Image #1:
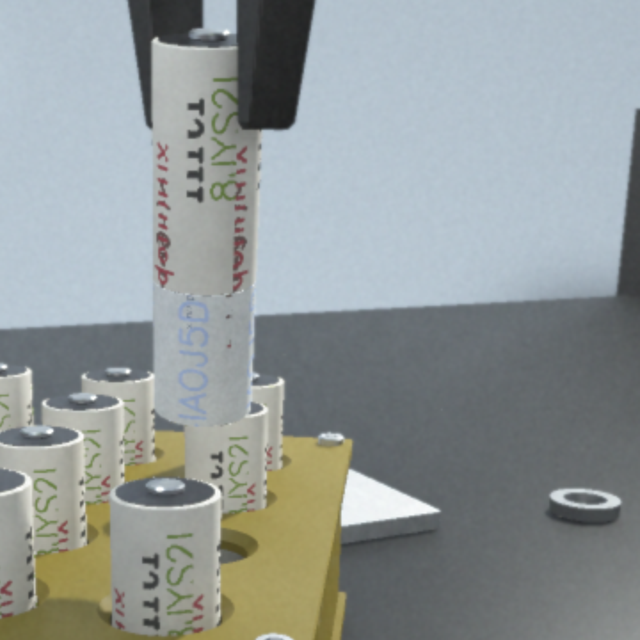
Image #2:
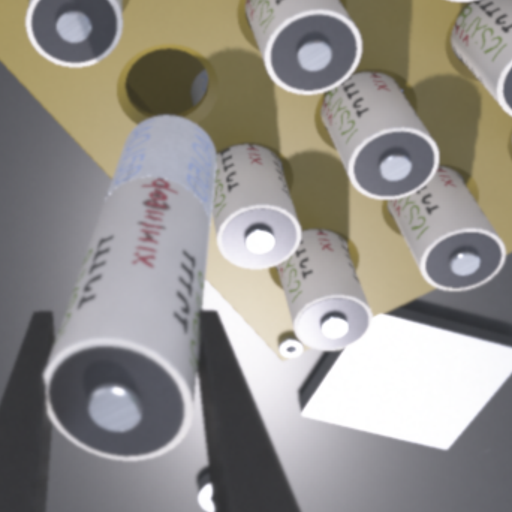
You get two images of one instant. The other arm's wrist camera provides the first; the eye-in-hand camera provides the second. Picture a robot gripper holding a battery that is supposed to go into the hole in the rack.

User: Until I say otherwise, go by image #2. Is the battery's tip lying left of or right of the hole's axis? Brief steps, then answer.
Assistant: Tip at (169, 157), hole at (167, 89)
Gap along the axis ≈ 27.9 mm
Pushed straight in, it lands at (161, 86)
Its miss has a component of 5.7 px left
Scale that way ≈ 4.42 px/mm
Offset = 5.7 / 4.42 = 1.3 mm
So: Left

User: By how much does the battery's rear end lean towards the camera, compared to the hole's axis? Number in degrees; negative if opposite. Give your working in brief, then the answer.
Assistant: Tip at (169, 157)
50 mm back along its center line: (133, 322)
If it were straight, that would be at (192, 364)
The difference has a component of 40.8 px closer to the camera
At about 5.16 px/mm, that's 40.8 / 5.16 = 7.9 mm
Its rear end leans asin(7.9 / 50) = 9° that way, so its tip points farther from the camera
So: 9

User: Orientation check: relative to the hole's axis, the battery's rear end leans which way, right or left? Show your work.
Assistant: Tip at (169, 157)
50 mm back along its center line: (133, 322)
If it were straight, that would be at (192, 364)
The difference has a component of 53.3 px left
At about 7.27 px/mm, that's 53.3 / 7.27 = 7.3 mm
Its rear end leans asin(7.3 / 50) = 8° that way, so its tip points right
So: Left
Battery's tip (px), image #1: (202, 407)
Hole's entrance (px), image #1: (199, 544)
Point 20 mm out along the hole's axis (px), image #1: (200, 446)
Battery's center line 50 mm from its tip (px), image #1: (207, 135)
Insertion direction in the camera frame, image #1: [0.00, 0.96, 0.28]
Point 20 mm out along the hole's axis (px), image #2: (173, 138)
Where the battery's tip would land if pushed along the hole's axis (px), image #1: (201, 547)

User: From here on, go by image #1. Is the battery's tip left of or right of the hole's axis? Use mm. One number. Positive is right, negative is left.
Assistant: 0.4
